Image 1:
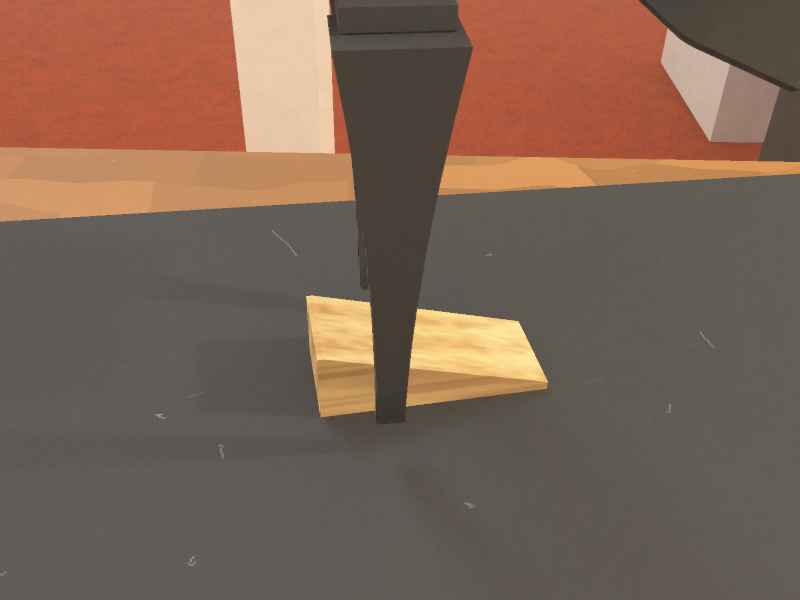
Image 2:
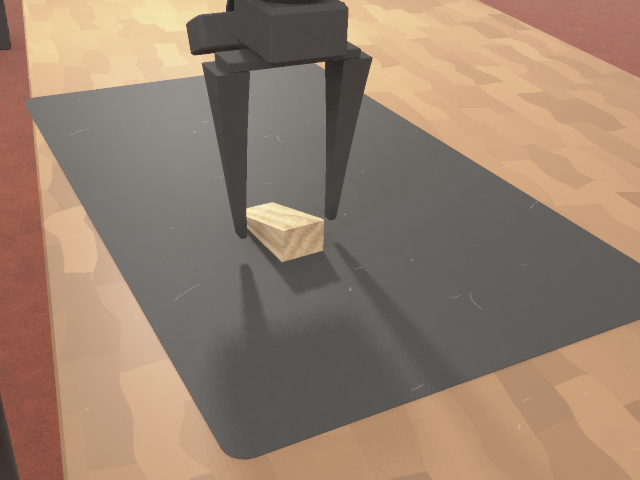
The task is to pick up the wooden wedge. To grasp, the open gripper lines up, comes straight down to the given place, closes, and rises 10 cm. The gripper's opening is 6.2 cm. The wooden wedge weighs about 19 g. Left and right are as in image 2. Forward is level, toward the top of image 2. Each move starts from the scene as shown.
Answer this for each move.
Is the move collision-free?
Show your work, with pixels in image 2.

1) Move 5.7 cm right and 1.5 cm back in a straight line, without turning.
Path of the gripper's tip: (286, 227) to (370, 240)
Height above the table: 1.2 cm to 1.2 cm
After 2.2 cm, a finger hits the wooden wedge at (273, 226).
Answer: No

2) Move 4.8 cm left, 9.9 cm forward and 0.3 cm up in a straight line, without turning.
Path of the gripper's tip: (286, 227) to (231, 160)
Height above the table: 1.2 cm to 1.5 cm
Nothing is in the way.
Answer: Yes

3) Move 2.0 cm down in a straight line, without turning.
Path of the gripper's tip: (286, 227) to (286, 251)
Height above the table: 1.2 cm to -0.8 cm
After 1.3 cm, a finger hits the table at (329, 230).
Answer: No

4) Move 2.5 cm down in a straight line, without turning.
Path of the gripper's tip: (286, 227) to (286, 257)
Height above the table: 1.2 cm to -1.3 cm
After 1.3 cm, a finger hits the table at (329, 230).
Answer: No
